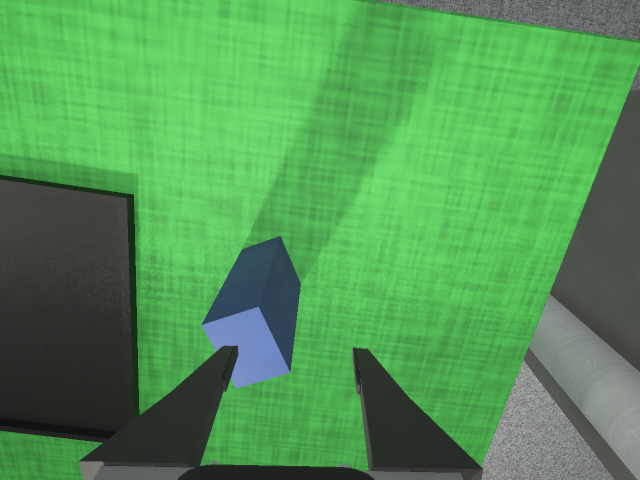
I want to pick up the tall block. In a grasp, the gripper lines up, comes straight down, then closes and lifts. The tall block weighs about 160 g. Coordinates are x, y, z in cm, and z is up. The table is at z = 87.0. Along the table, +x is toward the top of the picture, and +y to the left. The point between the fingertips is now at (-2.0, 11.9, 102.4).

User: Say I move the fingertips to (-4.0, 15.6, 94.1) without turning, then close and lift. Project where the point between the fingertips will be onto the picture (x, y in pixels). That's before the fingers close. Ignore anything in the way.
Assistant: (247, 295)

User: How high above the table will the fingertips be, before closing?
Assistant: 7.1 cm

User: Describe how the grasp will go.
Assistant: It's held firmly, and lifts cleanly.
